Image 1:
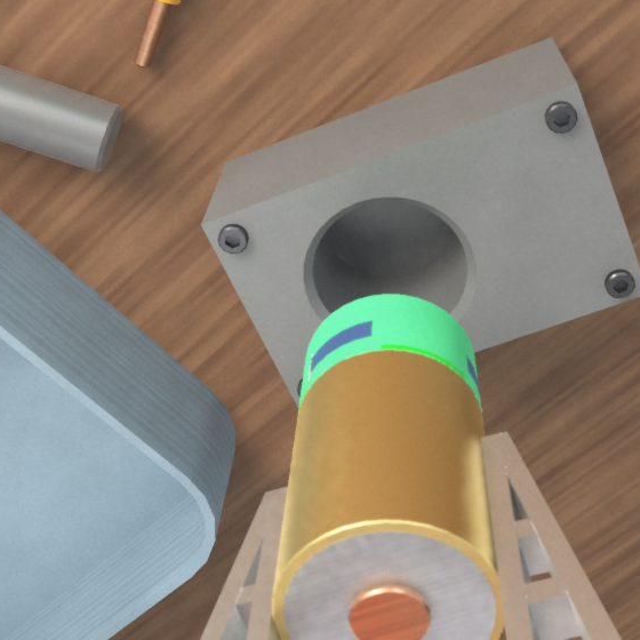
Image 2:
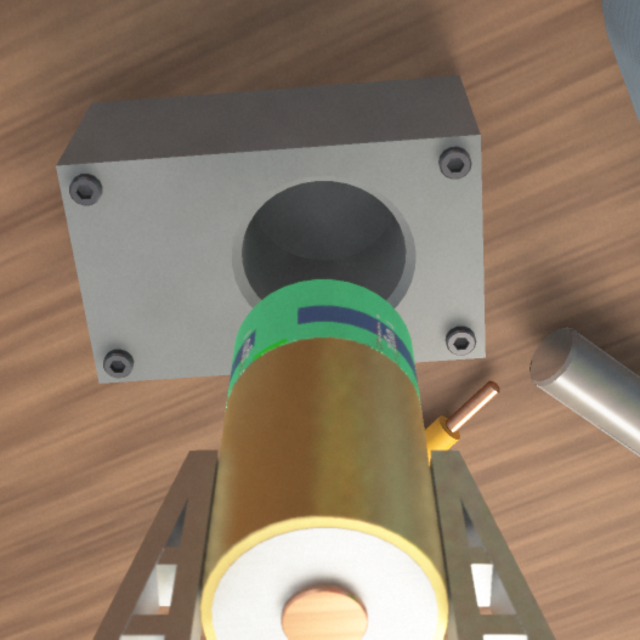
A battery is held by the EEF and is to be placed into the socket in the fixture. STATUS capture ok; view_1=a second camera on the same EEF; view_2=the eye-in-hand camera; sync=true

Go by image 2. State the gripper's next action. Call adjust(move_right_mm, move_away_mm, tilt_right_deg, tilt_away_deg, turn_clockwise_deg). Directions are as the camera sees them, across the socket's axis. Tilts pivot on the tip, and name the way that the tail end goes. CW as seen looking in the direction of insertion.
adjust(0.1, 0.0, 0, 0, 0)
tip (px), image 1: (390, 366)
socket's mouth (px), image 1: (390, 276)
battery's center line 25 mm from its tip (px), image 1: (390, 449)
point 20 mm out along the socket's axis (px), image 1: (390, 321)
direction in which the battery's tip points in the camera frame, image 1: [0.00, -0.42, 0.91]
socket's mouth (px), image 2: (323, 259)
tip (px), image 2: (323, 356)
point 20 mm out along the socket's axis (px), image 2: (323, 308)
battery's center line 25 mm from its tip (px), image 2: (323, 443)
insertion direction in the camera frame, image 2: [0.00, -0.41, 0.91]
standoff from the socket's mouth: 37 mm
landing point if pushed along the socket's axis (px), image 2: (323, 259)
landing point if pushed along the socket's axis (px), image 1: (390, 276)
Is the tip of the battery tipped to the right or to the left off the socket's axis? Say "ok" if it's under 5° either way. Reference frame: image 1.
ok
